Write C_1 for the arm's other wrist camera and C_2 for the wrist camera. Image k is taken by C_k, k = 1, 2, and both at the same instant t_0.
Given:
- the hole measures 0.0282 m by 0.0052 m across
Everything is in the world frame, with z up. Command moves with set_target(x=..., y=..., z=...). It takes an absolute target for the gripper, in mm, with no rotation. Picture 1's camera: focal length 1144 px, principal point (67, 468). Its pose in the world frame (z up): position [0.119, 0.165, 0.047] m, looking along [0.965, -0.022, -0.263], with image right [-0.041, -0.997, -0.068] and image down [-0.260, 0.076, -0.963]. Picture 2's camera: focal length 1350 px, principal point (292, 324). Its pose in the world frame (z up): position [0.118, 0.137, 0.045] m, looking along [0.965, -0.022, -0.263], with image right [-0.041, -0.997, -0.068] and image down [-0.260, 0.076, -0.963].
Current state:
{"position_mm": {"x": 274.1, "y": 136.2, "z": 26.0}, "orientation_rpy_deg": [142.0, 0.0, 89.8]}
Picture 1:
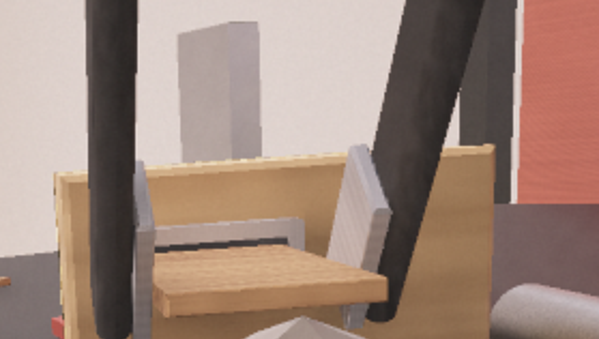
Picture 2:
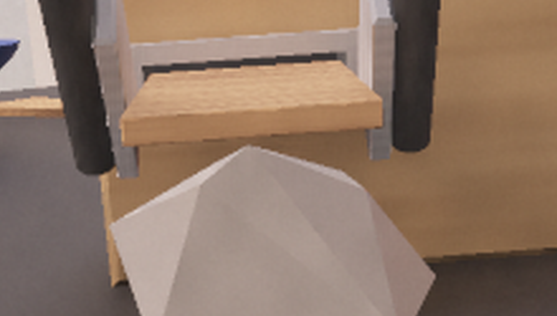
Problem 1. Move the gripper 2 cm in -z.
set_target(x=274.1, y=136.2, z=6.0)
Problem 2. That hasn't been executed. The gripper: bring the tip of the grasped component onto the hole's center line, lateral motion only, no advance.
set_target(x=274.1, y=136.2, z=26.0)
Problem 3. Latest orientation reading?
[142.0, 0.0, 89.8]
